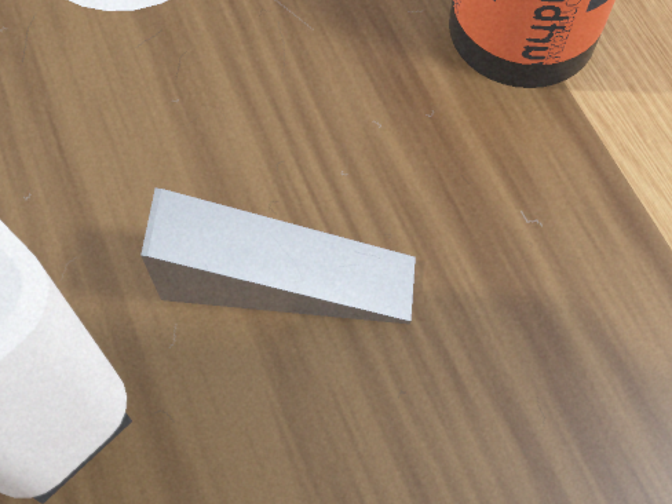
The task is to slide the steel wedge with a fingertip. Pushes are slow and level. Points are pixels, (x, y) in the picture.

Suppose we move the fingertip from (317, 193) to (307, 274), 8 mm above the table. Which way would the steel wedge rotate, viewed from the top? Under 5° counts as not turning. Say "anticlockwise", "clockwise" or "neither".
clockwise
